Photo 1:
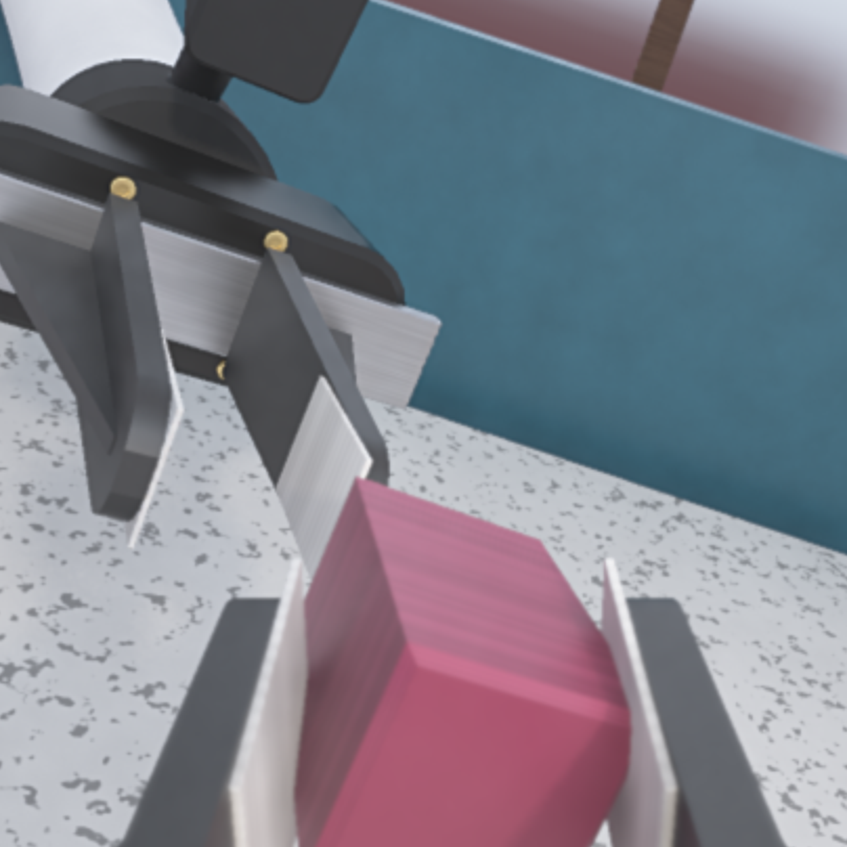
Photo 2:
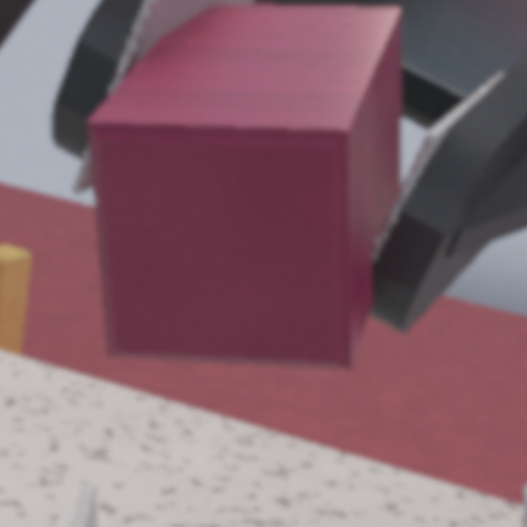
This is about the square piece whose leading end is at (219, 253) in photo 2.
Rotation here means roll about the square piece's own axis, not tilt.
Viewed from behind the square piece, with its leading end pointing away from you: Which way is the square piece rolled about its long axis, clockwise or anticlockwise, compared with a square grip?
clockwise

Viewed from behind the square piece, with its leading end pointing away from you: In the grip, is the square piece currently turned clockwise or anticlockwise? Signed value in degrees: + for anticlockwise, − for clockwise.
-23
